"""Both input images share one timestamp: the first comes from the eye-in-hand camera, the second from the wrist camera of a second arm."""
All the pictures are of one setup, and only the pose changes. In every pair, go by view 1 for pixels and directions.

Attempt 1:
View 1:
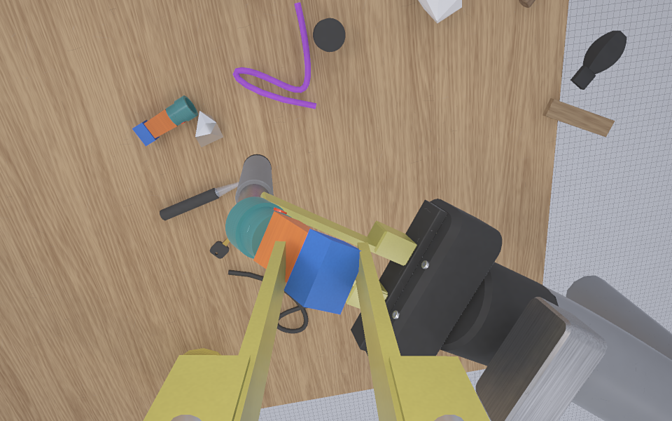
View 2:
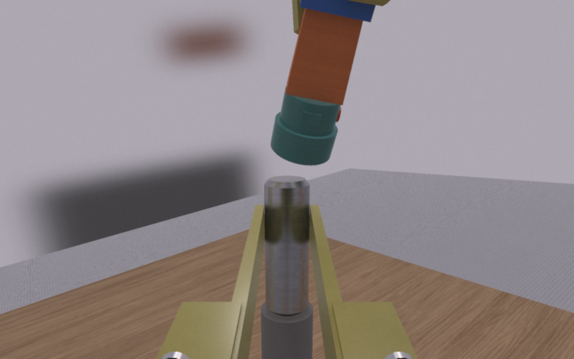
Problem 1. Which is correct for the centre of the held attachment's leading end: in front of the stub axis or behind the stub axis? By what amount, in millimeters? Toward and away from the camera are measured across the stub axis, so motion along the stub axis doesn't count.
6 mm in front
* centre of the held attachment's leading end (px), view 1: [252, 223]
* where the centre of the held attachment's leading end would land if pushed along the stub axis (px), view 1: [252, 216]
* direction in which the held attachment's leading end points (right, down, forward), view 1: [-0.57, -0.25, 0.78]

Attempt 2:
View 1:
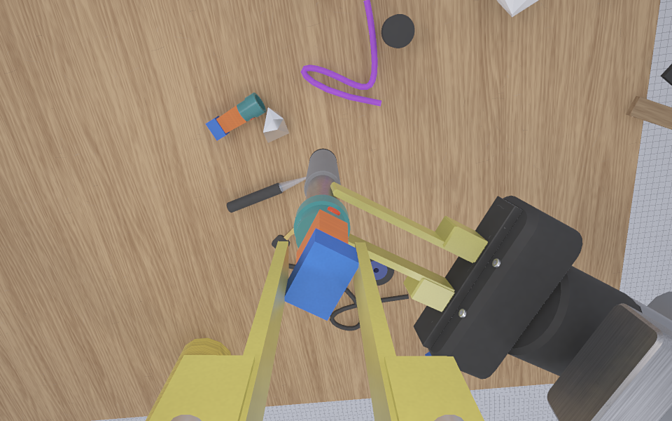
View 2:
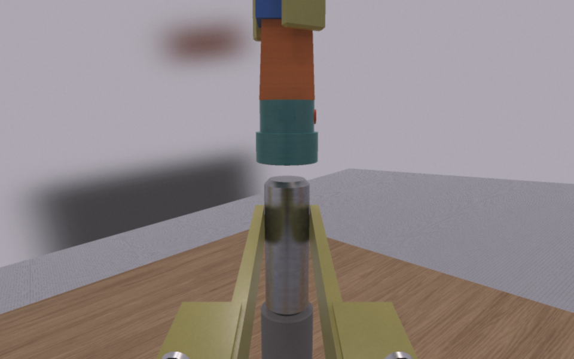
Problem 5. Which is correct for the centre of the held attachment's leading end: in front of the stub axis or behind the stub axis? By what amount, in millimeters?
0 mm
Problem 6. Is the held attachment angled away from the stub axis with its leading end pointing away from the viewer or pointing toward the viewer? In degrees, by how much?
0°
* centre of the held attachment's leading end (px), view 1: [322, 220]
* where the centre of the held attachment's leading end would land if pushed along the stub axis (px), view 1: [322, 216]
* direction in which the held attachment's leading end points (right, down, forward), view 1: [-0.03, -0.27, 0.96]
